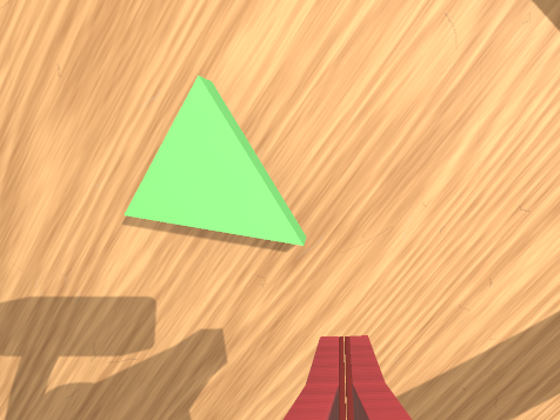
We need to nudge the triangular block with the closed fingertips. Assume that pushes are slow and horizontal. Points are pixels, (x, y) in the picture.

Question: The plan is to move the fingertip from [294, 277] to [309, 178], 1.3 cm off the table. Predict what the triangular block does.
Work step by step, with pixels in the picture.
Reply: In the picture, it goes mostly up.
The center of mass is at [216, 181].
The push's line passes right of the center of mass.
Pushing up, right of the center of mass, turns it counterclockwise.
Answer: It slides, and turns counterclockwise by about 40° (seen from above).
